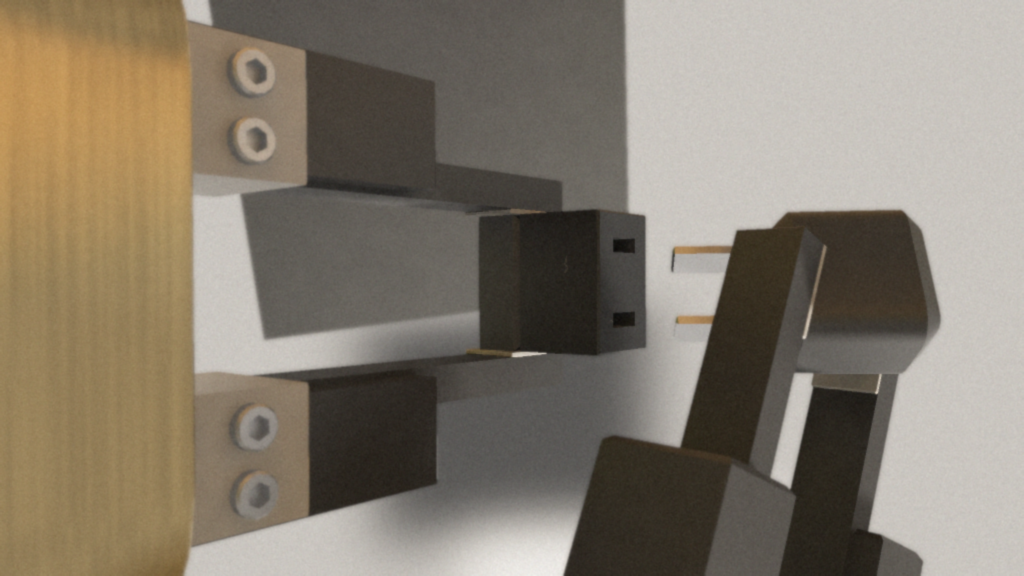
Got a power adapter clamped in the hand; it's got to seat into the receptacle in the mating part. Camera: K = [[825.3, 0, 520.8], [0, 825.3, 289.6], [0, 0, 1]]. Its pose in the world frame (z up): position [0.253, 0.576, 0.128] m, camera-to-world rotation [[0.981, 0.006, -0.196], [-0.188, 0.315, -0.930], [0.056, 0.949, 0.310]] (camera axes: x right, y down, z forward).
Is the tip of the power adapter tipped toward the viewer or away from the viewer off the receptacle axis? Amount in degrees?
31° toward

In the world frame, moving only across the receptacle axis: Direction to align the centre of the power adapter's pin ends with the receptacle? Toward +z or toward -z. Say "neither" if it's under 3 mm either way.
neither

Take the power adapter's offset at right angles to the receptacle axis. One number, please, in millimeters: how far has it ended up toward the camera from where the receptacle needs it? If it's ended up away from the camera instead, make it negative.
+1.5 mm

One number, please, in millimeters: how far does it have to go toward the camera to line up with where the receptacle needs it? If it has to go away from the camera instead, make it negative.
-1.5 mm

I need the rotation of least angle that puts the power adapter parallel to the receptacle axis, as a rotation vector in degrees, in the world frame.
[0, 9, 29]

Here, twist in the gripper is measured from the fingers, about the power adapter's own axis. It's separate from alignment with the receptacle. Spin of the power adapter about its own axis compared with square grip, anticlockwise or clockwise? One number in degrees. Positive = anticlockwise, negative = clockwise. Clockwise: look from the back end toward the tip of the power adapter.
1

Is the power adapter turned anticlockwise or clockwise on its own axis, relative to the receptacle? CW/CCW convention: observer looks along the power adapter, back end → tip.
clockwise

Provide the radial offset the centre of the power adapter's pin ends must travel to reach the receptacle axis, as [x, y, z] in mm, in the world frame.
[0.7, -1.9, -1.4]

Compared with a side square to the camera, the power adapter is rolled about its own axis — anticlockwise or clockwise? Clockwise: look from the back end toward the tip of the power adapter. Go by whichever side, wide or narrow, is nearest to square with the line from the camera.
clockwise
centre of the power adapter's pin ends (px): (673, 293)
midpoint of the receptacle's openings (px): (624, 282)
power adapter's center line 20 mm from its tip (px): (800, 292)
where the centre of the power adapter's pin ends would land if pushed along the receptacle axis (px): (619, 293)
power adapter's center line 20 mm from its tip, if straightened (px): (796, 294)
